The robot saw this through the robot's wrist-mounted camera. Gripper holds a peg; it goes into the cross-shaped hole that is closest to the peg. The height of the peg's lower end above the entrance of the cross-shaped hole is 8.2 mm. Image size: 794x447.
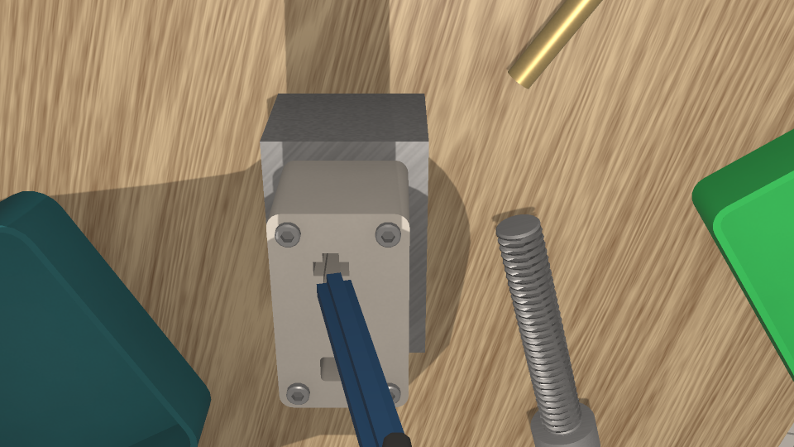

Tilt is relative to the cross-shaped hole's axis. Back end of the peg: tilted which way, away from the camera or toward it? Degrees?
Away from the camera, 1.5°
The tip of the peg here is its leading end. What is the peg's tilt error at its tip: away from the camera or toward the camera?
The tip is off by 1.5° toward the camera.
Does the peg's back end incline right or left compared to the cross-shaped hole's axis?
Right
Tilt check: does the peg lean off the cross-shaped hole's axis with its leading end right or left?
Left
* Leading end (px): x=333, y=286
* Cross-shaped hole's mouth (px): x=331, y=269
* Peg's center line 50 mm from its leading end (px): x=376, y=423
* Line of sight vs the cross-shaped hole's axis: 30.4°
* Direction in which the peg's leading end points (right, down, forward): [-0.24, -0.50, 0.84]
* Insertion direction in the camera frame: [0.00, -0.45, 0.89]
